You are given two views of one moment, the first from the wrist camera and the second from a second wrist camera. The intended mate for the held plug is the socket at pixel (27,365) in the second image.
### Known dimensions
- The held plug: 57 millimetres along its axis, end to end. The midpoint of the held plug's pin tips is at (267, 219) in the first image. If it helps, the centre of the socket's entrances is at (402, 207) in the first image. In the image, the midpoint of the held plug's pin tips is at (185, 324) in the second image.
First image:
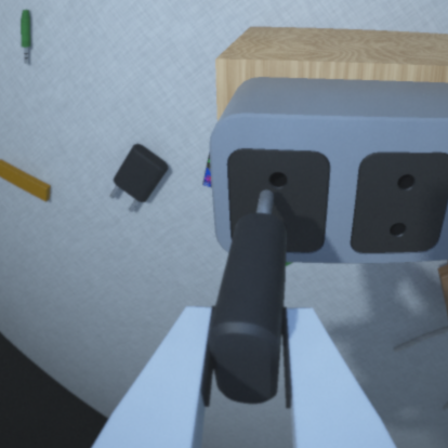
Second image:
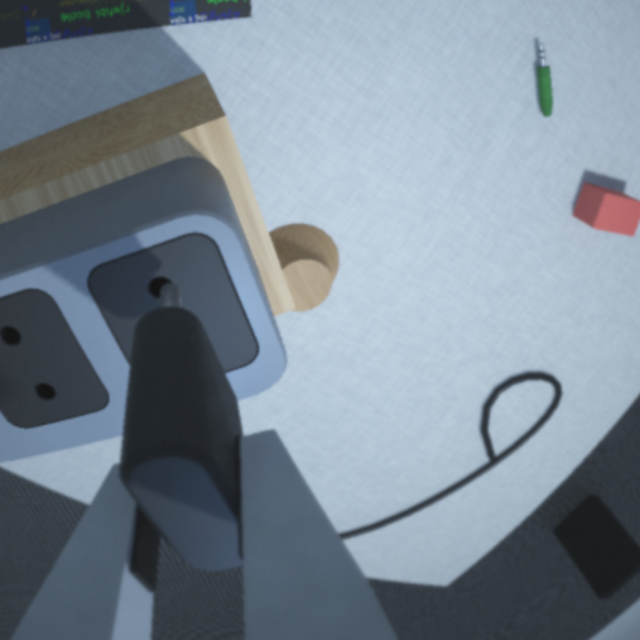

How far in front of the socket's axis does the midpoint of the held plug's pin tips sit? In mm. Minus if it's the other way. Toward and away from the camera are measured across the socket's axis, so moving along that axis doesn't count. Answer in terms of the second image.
26.0

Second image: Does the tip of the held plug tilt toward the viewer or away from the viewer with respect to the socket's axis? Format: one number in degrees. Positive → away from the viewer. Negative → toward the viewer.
1

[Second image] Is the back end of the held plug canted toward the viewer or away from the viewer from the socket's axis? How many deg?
toward, 1°

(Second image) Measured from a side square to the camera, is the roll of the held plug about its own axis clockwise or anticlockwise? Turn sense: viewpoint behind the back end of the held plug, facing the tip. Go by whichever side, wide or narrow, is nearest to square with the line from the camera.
anticlockwise

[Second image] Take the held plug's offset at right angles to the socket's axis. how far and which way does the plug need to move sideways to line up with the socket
36.3 mm left
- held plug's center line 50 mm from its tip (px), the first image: (248, 346)
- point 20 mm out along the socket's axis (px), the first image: (415, 242)
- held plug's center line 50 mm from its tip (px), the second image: (193, 486)
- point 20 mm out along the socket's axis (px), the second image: (10, 415)
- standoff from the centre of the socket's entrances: 6.4 mm
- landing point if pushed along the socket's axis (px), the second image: (184, 310)
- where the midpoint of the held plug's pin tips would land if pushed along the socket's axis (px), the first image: (268, 209)
